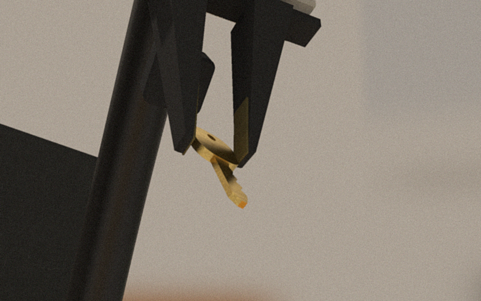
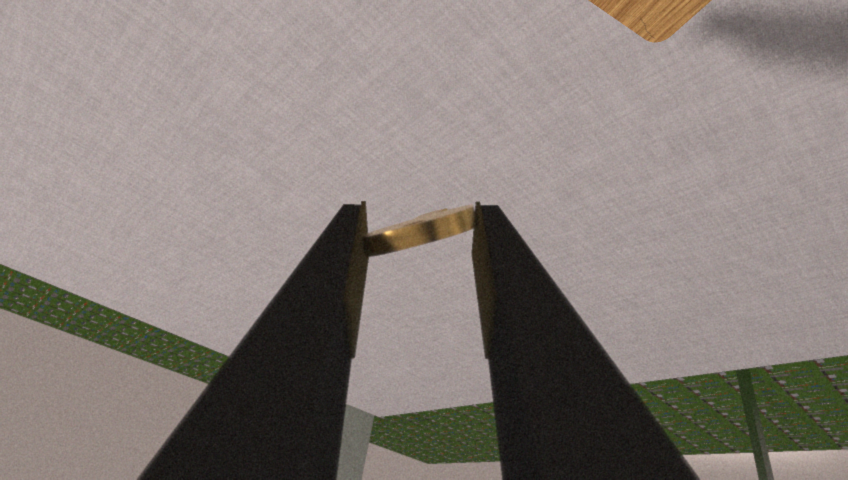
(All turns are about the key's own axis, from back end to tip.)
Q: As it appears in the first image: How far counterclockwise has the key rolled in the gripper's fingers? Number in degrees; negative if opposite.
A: -16
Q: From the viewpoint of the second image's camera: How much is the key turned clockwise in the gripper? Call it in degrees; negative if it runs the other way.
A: -16
